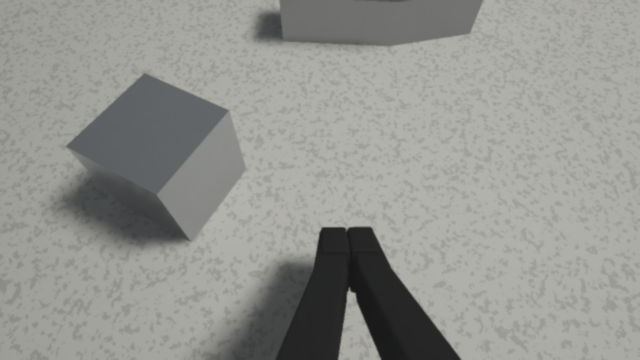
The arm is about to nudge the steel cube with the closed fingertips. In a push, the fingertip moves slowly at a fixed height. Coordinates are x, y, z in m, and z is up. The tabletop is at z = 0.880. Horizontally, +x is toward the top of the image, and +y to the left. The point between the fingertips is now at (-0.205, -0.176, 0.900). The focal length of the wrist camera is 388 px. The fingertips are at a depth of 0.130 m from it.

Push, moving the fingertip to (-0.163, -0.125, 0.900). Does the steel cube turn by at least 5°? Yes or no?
Yes

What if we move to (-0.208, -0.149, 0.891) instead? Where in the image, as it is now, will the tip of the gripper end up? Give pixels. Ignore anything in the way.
(266, 265)

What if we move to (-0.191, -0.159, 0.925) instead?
(291, 173)

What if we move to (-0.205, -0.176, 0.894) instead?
(345, 253)
